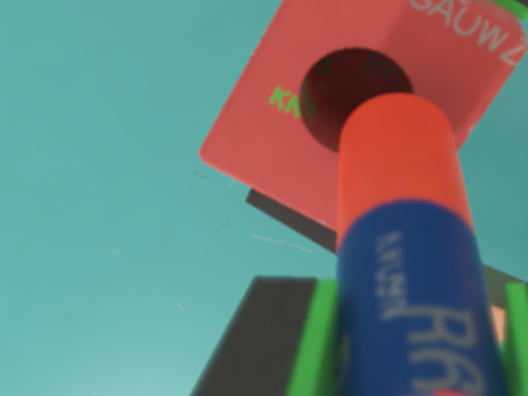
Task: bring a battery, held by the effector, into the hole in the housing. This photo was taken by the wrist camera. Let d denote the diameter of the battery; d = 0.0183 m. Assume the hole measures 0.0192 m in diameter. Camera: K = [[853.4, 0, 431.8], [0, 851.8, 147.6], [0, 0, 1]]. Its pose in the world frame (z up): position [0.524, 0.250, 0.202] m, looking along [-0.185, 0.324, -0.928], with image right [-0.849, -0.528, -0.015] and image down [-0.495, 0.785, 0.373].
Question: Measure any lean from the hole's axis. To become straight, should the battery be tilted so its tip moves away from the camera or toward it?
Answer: It should be tilted so its tip moves away from the camera.
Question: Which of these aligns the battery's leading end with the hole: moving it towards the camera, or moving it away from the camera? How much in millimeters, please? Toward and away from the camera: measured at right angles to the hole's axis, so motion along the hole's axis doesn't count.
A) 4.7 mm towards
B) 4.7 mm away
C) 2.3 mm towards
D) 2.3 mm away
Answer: A
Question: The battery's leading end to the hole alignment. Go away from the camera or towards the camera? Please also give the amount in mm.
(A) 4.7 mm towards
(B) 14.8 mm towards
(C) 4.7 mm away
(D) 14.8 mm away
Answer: A
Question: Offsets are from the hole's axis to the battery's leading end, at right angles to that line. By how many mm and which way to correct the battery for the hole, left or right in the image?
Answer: 7.0 mm left
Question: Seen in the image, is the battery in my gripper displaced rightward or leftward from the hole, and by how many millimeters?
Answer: Rightward, 7.0 mm
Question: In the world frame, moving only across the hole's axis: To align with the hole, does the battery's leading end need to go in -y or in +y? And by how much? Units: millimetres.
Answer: -y, 1.1 mm
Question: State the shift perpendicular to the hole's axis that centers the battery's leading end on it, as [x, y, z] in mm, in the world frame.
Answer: [8.4, -1.1, 0.4]
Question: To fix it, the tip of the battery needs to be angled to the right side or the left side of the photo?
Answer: It needs to be angled to the right side.
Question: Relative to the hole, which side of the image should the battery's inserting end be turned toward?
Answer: Right
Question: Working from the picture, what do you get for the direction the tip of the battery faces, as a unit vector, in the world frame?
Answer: [0.14, -0.05, -0.99]
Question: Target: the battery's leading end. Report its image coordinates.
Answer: (397, 143)
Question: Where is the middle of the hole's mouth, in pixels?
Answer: (356, 103)
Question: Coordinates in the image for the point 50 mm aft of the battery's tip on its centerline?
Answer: (417, 356)
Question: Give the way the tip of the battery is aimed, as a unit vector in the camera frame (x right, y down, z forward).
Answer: [-0.08, -0.47, 0.88]
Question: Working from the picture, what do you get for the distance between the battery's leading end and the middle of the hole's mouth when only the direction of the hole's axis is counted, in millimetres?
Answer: 4.7 mm
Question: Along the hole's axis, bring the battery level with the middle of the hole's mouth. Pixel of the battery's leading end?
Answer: (397, 132)
